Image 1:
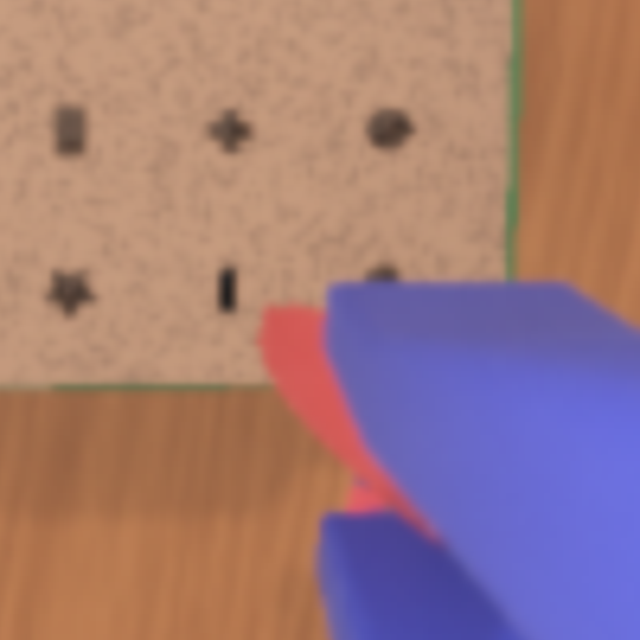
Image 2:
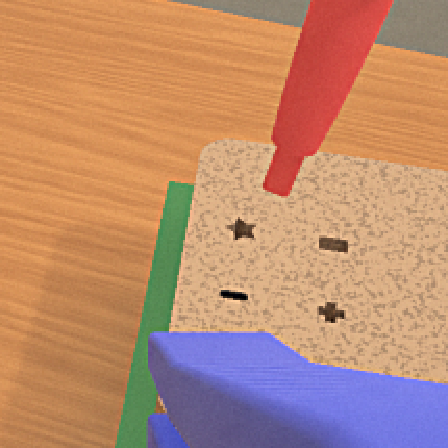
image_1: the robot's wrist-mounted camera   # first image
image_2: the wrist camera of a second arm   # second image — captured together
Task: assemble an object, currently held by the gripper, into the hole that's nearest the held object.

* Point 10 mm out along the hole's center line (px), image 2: (241, 259)
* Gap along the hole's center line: 0.0287 m
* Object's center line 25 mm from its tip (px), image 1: (323, 368)
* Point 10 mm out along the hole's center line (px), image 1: (237, 311)
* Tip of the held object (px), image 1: (267, 326)
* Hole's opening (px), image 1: (228, 290)
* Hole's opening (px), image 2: (233, 295)
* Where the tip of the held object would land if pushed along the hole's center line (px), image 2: (248, 302)
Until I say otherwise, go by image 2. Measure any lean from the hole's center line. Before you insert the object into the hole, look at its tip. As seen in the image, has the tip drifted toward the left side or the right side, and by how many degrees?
The left side, 6 degrees
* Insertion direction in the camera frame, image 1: [-0.02, -0.11, 0.99]
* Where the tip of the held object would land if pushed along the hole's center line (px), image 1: (238, 265)
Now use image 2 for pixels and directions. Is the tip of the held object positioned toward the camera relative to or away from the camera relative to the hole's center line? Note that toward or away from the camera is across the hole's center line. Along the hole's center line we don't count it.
Toward
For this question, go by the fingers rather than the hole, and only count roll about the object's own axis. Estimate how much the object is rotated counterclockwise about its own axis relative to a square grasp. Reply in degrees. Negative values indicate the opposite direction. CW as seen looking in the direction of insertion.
-12
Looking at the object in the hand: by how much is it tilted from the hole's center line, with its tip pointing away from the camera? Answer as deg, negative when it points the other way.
4
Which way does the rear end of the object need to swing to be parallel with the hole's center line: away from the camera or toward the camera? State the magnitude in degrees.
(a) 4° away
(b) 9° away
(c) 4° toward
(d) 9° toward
a
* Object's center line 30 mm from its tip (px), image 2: (329, 54)
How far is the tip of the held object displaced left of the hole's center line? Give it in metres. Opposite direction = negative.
-0.0029
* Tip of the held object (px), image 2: (275, 190)
